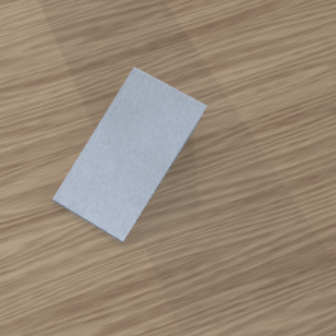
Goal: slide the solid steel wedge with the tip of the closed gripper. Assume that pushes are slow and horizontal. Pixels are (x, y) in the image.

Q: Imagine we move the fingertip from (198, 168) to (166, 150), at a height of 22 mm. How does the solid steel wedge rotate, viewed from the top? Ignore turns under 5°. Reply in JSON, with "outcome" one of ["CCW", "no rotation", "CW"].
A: {"outcome": "no rotation"}
